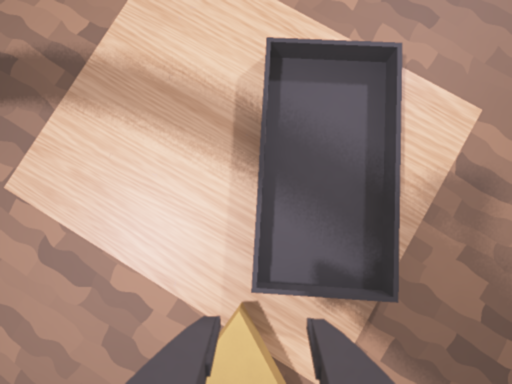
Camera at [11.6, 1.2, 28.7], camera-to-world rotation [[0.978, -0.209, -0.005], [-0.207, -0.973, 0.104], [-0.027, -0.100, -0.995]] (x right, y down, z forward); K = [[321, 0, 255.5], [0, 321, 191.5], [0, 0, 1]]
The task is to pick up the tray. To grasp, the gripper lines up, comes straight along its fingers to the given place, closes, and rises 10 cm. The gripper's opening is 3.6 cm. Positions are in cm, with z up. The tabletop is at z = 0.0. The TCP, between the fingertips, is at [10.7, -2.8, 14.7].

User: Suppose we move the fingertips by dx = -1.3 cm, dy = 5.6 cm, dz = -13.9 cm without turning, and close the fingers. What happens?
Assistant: A finger hits the tray on the way in.

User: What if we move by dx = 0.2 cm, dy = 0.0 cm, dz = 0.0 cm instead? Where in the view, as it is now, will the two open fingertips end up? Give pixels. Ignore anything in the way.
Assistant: [226, 319] and [311, 321]

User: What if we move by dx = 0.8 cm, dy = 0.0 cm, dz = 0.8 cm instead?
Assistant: [238, 322] and [328, 324]

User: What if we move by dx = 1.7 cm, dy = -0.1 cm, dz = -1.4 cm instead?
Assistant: [260, 306] and [338, 308]

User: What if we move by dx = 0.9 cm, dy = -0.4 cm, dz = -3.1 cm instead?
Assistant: [248, 307] and [318, 309]

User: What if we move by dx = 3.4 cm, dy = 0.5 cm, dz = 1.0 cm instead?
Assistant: [300, 298] and [392, 300]

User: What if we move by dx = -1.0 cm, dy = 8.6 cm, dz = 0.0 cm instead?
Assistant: [161, 131] and [241, 132]
